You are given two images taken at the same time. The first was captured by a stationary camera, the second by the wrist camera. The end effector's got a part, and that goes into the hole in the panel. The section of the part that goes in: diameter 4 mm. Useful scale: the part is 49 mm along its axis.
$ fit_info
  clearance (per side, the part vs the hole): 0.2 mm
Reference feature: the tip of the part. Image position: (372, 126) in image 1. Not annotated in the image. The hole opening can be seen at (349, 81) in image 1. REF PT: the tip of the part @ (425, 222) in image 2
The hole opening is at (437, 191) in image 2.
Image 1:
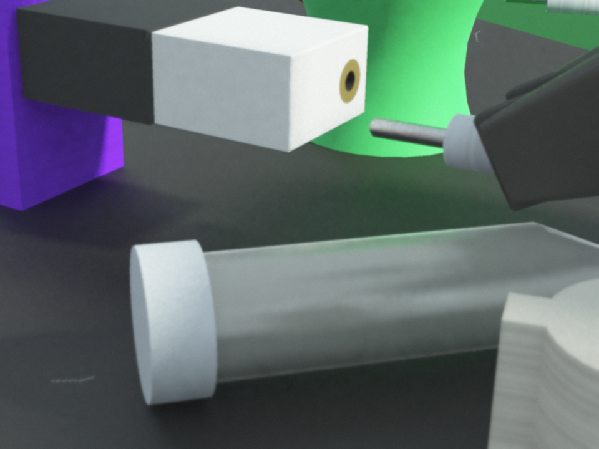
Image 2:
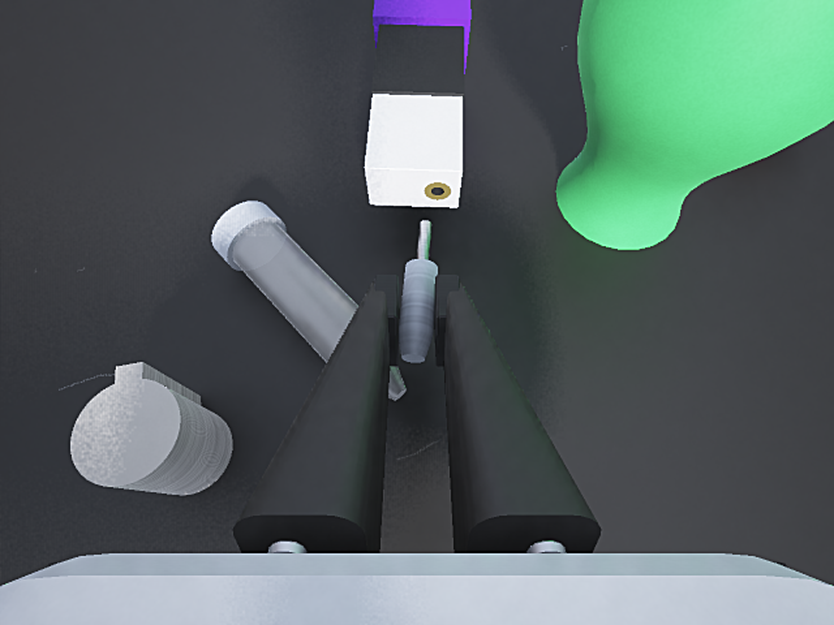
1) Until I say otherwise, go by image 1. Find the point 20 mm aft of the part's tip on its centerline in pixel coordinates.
(464, 141)

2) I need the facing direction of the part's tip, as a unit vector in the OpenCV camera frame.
[-0.84, -0.19, 0.51]

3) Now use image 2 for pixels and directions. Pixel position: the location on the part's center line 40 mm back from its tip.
(415, 330)

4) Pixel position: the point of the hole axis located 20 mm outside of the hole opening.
(436, 242)

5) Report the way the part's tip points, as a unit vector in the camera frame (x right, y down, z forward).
[0.08, -0.89, 0.45]

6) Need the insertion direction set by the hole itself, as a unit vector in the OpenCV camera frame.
[0.04, -0.91, 0.41]

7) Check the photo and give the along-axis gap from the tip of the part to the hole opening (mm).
7.4 mm

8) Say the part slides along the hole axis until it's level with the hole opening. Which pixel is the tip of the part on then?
(426, 204)

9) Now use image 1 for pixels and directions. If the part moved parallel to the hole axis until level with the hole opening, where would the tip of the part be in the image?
(340, 120)

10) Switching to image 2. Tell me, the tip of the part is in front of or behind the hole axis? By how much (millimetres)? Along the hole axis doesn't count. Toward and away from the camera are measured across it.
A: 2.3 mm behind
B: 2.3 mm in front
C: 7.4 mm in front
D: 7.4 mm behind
D

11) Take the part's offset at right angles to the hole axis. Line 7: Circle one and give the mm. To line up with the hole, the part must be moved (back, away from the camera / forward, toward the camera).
Forward, toward the camera, 7.4 mm

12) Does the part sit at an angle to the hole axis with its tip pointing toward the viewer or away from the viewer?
Away

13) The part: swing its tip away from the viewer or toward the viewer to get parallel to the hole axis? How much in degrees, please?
Toward, 2°

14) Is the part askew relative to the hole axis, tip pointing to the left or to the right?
Right

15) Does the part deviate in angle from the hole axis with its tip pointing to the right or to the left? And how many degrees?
Right, 2°

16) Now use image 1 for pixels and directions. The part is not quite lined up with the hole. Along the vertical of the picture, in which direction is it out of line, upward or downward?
Downward

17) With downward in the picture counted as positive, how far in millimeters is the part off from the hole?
+8.1 mm
